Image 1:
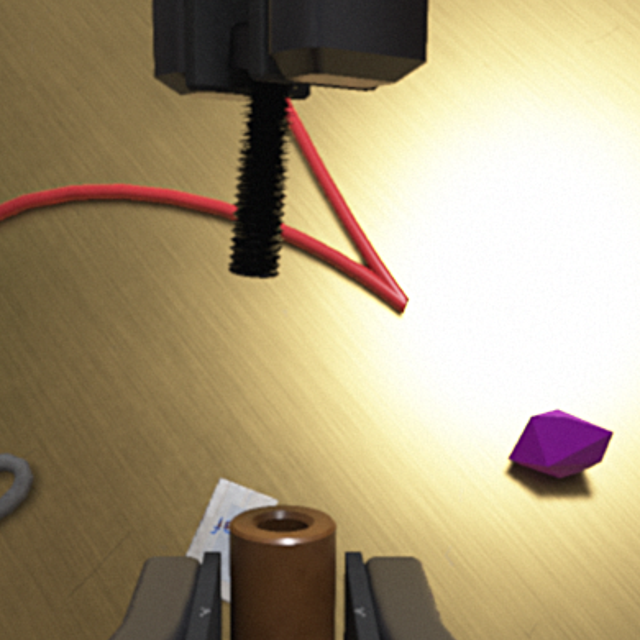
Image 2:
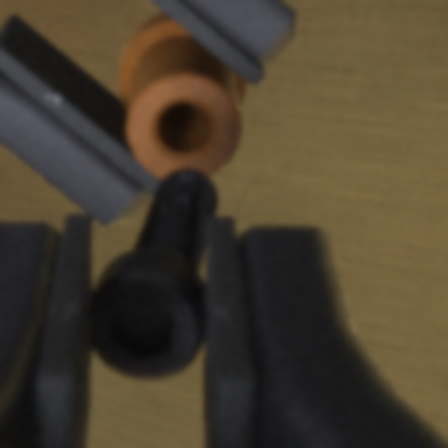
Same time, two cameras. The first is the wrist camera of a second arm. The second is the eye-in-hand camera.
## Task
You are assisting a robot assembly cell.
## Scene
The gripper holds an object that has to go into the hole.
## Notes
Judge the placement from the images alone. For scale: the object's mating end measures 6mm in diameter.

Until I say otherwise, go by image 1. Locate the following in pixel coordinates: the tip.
[253, 273]
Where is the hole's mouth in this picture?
[282, 521]
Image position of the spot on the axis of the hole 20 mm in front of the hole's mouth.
[282, 357]
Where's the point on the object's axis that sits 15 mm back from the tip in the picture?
[265, 136]
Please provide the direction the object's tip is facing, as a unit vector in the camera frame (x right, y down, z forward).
[-0.10, 0.96, 0.28]
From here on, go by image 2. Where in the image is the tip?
[187, 196]
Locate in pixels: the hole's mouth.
[184, 130]
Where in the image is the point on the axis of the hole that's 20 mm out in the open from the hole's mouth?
[187, 198]
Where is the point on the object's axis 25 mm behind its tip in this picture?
[145, 322]
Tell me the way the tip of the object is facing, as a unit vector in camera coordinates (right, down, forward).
[0.14, -0.21, 0.97]
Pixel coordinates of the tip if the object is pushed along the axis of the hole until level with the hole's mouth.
[183, 93]
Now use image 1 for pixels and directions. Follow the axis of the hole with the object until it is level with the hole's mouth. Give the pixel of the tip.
[255, 529]
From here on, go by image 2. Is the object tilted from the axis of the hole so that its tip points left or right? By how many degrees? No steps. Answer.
right, 8°
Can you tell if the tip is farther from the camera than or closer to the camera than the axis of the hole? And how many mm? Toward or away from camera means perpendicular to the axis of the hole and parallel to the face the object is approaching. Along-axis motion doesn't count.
closer, 4.4 mm
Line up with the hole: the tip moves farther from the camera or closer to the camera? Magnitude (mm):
farther, 4.4 mm
